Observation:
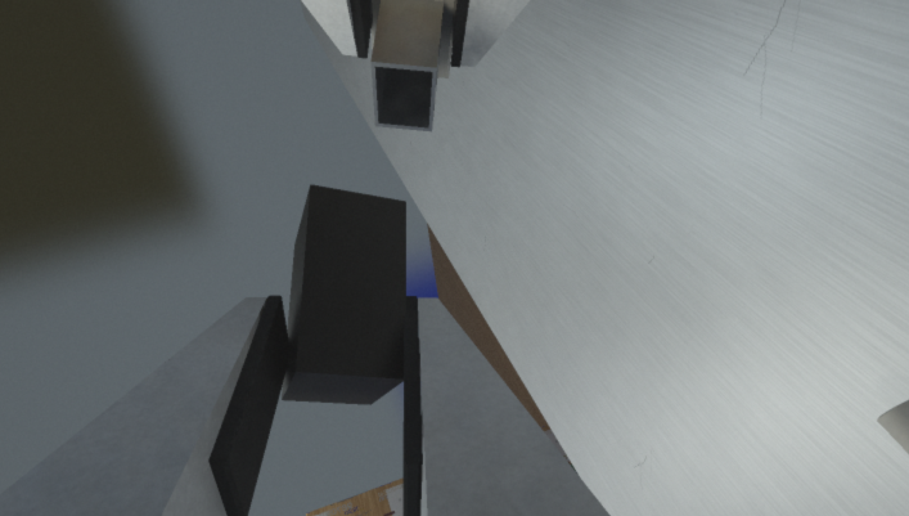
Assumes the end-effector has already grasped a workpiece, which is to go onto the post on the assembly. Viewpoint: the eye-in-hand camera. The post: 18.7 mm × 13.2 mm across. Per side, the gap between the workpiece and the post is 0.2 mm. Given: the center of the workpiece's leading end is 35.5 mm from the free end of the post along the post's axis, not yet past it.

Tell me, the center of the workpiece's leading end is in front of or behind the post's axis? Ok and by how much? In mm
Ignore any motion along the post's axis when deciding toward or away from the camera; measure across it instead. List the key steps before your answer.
Leading end at (346, 223), post at (403, 99)
Gap along the axis ≈ 35.5 mm
Pushed straight on, it lands at (371, 71)
Its miss has a component of 20.9 px toward the viewer
Scale that way ≈ 3.58 px/mm
Offset = 20.9 / 3.58 = 5.8 mm
Answer: In front, 5.8 mm

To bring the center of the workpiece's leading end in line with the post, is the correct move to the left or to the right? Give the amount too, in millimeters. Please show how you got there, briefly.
Leading end at (346, 223), post at (403, 99)
Gap along the axis ≈ 35.5 mm
Pushed straight on, it lands at (371, 71)
Its miss has a component of 36.3 px to the left
Scale that way ≈ 4.84 px/mm
Offset = 36.3 / 4.84 = 7.5 mm
Answer: Right, 7.5 mm

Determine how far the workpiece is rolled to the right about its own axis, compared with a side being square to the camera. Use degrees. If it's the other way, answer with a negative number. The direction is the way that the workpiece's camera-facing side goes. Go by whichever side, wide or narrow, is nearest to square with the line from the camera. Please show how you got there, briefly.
Across its leading end, its midline runs from (301, 216) to (388, 230)
Square to the camera, that would run from (301, 220) to (390, 226)
So it's rolled about 10° to the right
Answer: 10

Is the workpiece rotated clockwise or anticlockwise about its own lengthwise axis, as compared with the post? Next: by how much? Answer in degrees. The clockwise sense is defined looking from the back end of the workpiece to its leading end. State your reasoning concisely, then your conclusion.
Across its leading end, its midline runs from (301, 216) to (388, 230)
Matched to the post, that would run from (302, 222) to (390, 223)
So it's rolled about 17° clockwise
Answer: Clockwise, 17°

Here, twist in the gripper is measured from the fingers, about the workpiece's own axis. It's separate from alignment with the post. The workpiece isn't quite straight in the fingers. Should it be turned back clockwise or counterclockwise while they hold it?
It should be turned back counterclockwise, 17 degrees.

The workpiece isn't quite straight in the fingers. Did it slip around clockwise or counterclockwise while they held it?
It slipped around clockwise, 17 degrees.

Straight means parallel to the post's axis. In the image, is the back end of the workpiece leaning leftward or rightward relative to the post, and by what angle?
Rightward, 6°

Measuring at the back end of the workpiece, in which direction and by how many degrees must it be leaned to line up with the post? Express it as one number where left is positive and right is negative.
+6°

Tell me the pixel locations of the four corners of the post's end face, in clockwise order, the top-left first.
(370, 61), (437, 67), (432, 131), (375, 126)

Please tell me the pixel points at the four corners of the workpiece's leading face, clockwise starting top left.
(310, 183), (406, 200), (374, 254), (294, 243)

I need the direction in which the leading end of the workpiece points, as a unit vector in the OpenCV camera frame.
[-0.01, -0.93, 0.36]

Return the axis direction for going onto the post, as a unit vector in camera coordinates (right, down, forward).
[0.09, -0.92, 0.37]

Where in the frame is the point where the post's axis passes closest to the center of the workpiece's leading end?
(384, 245)

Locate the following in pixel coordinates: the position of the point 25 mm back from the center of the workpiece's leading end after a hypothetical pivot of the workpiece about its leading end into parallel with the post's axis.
(324, 358)

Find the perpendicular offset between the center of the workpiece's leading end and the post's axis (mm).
9.5 mm
